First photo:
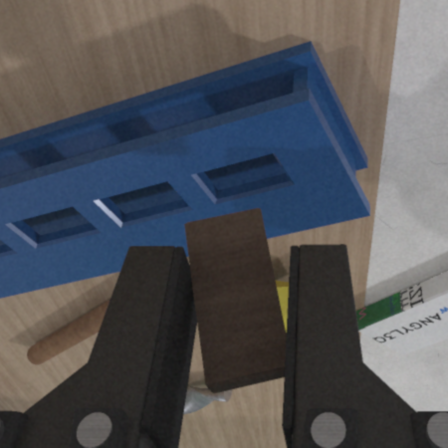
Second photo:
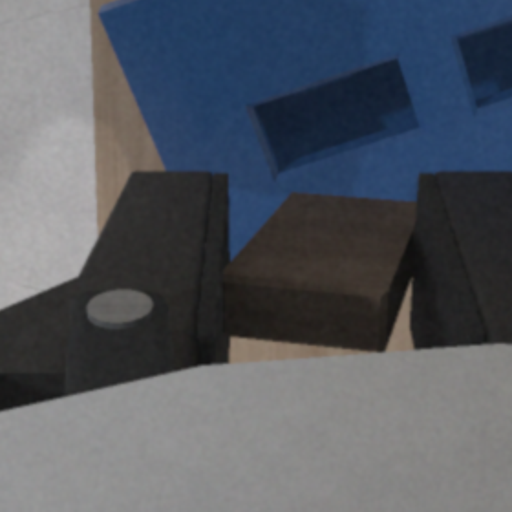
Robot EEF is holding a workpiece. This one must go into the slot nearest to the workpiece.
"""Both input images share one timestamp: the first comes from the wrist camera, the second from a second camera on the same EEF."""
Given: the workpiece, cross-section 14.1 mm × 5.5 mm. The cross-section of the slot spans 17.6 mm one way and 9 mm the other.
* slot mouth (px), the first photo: [243, 179]
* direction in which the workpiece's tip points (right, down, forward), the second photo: [0.23, -0.26, 0.94]
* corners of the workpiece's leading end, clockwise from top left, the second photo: [297, 196], [419, 205], [416, 245], [296, 235]
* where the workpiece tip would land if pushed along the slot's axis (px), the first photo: [232, 161]
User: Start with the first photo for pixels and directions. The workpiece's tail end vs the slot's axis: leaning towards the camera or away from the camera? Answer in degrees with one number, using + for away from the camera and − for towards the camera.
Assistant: +8
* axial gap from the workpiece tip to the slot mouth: 1.50 cm
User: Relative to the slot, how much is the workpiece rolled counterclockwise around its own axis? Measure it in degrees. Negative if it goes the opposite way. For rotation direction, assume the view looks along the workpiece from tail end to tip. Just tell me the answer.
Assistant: -20
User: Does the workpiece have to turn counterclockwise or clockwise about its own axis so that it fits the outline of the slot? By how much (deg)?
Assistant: 20° counterclockwise
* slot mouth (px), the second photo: [337, 119]
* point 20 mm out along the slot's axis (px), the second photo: [348, 192]
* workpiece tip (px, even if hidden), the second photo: [356, 220]
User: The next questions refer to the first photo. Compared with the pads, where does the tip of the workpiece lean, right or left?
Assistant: left
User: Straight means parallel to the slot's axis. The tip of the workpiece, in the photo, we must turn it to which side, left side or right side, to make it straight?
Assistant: right
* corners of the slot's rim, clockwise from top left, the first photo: [195, 176], [272, 156], [290, 183], [216, 201]
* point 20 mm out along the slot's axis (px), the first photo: [233, 260]
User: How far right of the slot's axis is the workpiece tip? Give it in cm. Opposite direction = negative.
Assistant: -0.26
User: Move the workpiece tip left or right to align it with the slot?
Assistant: right
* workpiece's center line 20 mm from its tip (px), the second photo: [322, 278]
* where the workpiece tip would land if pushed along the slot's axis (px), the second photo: [347, 164]
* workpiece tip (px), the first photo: [224, 220]
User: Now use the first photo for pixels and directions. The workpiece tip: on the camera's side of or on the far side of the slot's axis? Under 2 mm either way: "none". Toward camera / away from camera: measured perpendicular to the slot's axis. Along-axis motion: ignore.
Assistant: camera's side
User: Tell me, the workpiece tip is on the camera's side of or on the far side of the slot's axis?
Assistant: camera's side
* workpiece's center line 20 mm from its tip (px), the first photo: [241, 322]
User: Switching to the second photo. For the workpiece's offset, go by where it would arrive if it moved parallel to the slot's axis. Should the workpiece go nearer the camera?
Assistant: Yes
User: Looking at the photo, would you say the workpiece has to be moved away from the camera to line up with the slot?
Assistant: No
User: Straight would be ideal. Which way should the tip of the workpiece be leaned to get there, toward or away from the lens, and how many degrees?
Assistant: Toward the lens, 13°
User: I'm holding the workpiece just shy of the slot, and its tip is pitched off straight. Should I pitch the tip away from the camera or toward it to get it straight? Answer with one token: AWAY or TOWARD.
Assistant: TOWARD
